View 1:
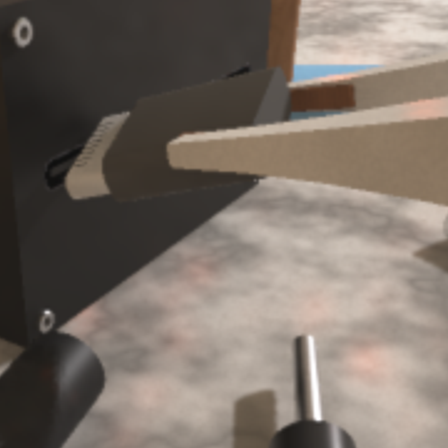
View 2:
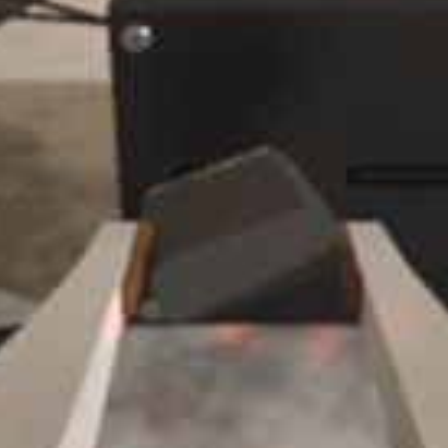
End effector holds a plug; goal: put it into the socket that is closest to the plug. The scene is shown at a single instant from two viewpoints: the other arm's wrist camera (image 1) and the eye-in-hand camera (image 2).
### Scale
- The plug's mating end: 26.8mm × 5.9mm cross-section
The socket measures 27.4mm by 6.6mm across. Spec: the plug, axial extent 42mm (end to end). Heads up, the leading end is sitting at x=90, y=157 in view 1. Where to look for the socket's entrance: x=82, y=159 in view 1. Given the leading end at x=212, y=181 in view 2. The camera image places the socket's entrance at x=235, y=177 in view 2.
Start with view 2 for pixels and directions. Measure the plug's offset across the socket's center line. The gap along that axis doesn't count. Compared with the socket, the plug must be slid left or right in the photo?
Right
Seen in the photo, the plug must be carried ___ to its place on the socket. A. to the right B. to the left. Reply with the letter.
A
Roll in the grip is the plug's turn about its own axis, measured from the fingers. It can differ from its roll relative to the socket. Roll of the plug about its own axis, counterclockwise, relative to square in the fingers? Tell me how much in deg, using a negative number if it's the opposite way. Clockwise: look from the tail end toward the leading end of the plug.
18
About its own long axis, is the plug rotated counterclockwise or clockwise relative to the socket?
counterclockwise
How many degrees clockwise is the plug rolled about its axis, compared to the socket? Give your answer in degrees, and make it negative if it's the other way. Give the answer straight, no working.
-17
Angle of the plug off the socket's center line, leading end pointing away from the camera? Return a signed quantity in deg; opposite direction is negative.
18
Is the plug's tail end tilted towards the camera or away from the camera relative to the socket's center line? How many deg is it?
18° towards
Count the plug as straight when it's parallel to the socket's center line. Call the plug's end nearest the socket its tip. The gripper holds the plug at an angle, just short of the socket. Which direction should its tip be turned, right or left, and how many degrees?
Right, 9 degrees
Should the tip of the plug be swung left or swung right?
It should be swung right.
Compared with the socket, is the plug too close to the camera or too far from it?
Too close
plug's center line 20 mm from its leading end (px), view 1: x=171, y=140
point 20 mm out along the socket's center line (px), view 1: x=156, y=175
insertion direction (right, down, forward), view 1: [-0.80, -0.27, 0.54]
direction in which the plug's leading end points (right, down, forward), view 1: [-0.83, 0.07, 0.55]
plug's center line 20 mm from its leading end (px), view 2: x=227, y=215
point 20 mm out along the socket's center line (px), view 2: x=234, y=240
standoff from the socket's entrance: 5.6 mm
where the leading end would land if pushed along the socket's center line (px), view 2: x=213, y=165
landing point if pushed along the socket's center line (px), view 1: x=70, y=152
